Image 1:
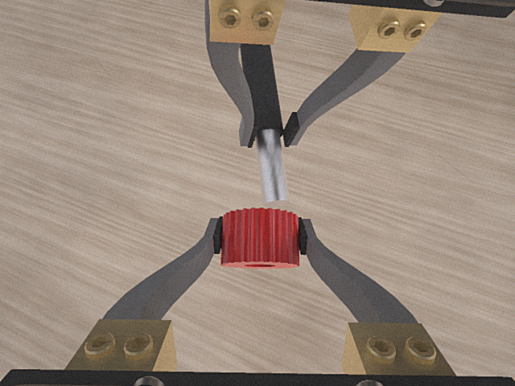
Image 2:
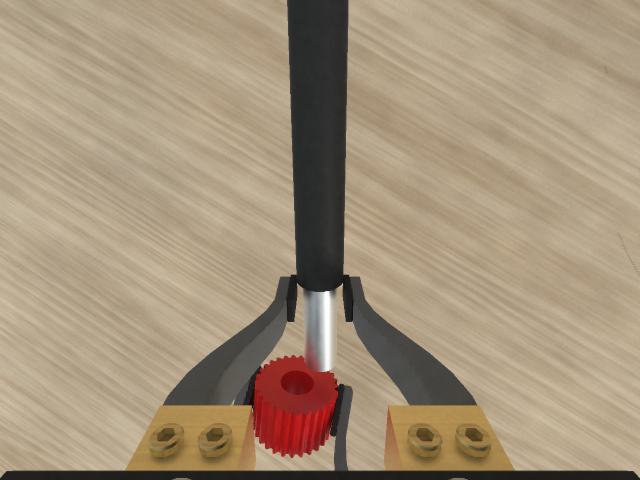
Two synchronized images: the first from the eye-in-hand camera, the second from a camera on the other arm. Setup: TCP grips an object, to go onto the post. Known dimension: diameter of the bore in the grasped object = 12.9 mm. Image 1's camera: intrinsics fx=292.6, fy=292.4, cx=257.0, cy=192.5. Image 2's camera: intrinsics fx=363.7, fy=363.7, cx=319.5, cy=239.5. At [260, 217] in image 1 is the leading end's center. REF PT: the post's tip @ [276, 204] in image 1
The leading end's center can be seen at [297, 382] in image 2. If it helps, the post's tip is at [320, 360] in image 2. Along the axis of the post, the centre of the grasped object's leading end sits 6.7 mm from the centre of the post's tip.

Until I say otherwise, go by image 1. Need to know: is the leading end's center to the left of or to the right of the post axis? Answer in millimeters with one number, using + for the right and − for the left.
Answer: -8
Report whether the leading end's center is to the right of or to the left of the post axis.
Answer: left
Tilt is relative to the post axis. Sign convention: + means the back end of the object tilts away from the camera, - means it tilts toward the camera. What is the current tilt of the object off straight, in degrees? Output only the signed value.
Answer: -2.7
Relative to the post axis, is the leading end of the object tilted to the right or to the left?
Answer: right
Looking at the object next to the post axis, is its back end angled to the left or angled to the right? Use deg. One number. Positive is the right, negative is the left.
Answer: -6.9
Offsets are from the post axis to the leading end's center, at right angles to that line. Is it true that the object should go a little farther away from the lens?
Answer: Yes
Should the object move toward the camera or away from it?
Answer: away
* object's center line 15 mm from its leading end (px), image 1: [260, 253]
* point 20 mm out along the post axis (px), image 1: [282, 248]
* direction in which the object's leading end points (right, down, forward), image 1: [0.01, -0.95, 0.33]
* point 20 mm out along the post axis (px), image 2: [320, 400]
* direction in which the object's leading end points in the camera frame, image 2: [0.12, -0.93, -0.35]
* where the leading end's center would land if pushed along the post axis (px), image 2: [296, 368]
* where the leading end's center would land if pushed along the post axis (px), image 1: [258, 202]
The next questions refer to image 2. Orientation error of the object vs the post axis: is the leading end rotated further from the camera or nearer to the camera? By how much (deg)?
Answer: further, 0.6°
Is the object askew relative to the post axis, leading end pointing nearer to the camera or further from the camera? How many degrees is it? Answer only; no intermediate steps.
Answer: further, 0.6°
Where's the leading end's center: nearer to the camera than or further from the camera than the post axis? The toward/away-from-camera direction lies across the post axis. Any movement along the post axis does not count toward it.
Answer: nearer
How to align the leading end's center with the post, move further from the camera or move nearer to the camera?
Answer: further
